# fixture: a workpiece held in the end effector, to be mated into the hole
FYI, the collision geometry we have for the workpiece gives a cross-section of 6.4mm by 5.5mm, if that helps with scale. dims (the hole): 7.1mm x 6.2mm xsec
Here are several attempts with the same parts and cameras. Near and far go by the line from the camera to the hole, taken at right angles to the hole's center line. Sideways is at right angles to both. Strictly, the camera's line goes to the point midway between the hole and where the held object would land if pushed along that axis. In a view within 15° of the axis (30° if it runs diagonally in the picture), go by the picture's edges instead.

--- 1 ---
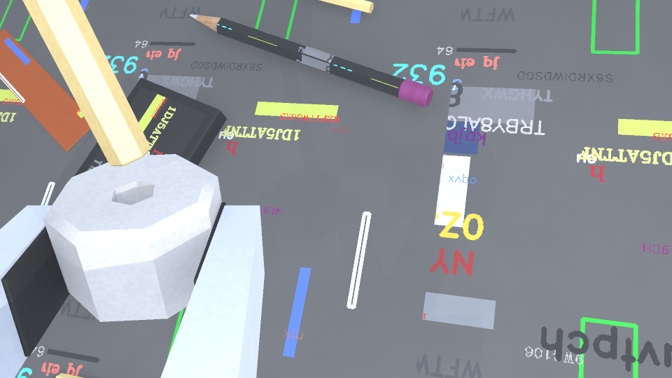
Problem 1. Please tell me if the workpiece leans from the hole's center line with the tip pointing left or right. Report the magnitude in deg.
right, 13 degrees
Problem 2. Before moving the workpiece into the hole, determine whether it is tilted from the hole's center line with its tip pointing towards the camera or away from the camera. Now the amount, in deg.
towards, 12 degrees
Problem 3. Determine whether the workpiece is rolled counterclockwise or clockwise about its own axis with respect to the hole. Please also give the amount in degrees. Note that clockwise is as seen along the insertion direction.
clockwise, 13 degrees
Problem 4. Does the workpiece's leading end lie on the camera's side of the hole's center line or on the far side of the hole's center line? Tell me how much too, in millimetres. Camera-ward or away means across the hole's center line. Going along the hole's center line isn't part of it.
camera's side, 0.8 mm
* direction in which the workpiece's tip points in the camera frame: [0.31, 0.86, 0.40]

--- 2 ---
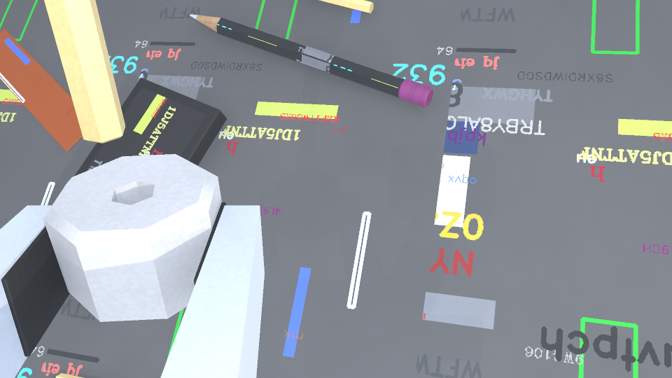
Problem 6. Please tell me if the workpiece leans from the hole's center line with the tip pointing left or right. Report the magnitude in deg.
0 degrees
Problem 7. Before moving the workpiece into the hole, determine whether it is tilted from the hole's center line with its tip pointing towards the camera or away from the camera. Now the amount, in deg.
0 degrees
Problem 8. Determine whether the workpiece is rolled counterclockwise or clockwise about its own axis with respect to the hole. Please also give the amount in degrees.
0 degrees
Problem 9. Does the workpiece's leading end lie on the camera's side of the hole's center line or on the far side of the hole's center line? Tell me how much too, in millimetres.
far side, 1.5 mm
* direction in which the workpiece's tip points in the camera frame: [0.03, 0.85, 0.53]

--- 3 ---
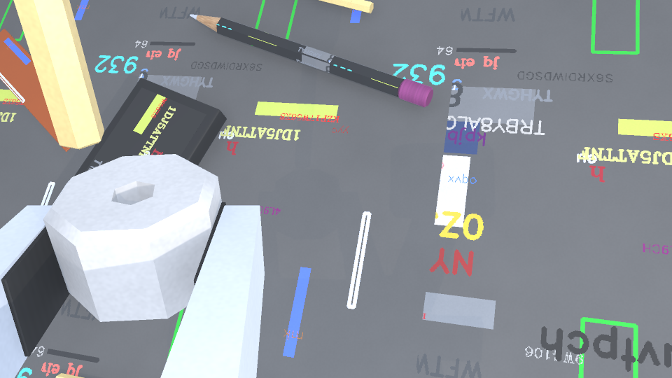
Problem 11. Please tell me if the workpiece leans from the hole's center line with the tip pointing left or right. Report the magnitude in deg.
0 degrees
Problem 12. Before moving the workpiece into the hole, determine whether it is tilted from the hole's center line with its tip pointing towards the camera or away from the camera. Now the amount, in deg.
0 degrees
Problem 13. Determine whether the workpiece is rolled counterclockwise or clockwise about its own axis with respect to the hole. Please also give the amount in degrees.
0 degrees
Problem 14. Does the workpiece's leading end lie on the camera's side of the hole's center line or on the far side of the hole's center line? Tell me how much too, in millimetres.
camera's side, 1.8 mm
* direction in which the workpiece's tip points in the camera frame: [0.03, 0.85, 0.53]

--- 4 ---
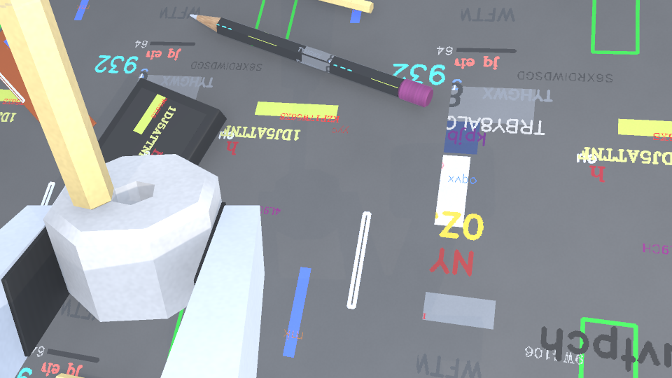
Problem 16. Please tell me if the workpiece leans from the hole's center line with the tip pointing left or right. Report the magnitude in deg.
right, 3 degrees
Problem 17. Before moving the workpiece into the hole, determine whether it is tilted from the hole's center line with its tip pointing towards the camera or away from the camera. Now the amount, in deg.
away, 3 degrees
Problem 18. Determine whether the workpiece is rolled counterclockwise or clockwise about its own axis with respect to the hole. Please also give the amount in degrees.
0 degrees
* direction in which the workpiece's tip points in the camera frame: [0.06, 0.81, 0.59]

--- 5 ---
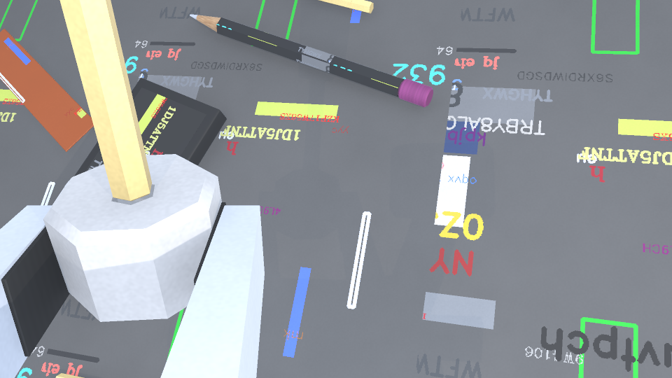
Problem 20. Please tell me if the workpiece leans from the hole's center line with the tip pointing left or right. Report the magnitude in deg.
0 degrees
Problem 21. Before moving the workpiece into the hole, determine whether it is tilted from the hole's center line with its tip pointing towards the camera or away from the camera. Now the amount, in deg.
0 degrees
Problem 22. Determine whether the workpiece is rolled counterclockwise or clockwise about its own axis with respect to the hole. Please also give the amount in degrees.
0 degrees
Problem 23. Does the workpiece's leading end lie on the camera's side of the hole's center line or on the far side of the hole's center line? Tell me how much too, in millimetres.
0.0 mm
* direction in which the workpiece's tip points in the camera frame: [0.03, 0.85, 0.53]

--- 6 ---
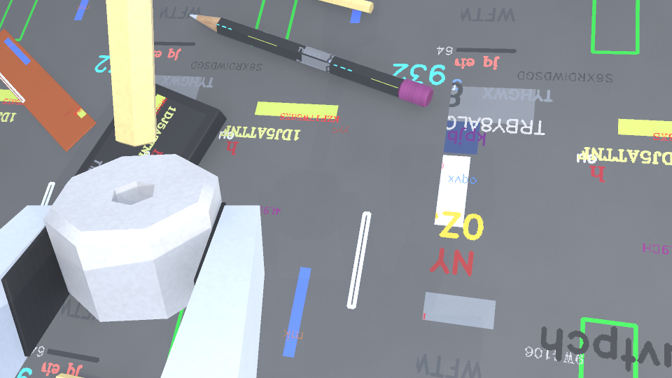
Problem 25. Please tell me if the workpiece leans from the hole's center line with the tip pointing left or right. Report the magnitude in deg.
left, 9 degrees
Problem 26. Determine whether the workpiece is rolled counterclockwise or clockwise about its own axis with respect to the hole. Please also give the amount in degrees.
counterclockwise, 1 degree
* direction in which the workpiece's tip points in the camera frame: [-0.12, 0.86, 0.49]

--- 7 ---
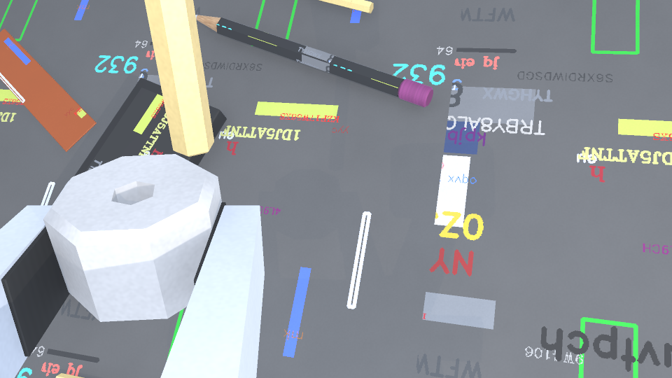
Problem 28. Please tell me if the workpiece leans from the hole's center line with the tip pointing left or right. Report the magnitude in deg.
0 degrees
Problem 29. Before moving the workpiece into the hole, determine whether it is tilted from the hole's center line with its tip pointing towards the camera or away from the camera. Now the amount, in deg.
0 degrees
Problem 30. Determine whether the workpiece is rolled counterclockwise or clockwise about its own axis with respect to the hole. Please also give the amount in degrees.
clockwise, 15 degrees
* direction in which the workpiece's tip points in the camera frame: [0.02, 0.85, 0.53]

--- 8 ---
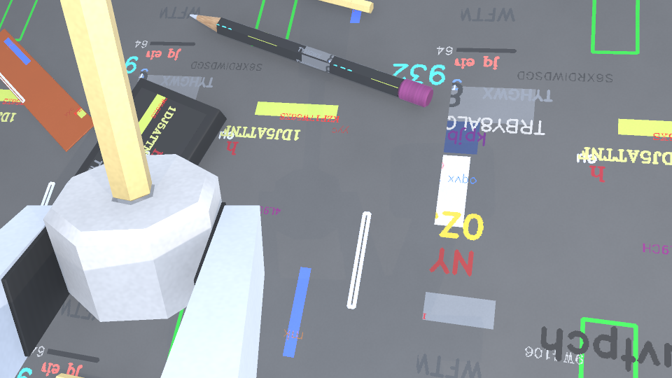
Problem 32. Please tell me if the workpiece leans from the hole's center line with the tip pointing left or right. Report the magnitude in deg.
0 degrees
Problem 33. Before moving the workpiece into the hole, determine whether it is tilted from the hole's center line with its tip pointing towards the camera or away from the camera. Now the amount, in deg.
0 degrees
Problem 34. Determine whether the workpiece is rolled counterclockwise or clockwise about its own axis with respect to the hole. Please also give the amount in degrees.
0 degrees
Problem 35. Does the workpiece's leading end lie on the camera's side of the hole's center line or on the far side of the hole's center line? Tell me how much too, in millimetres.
0.0 mm
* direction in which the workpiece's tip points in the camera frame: [0.03, 0.85, 0.53]
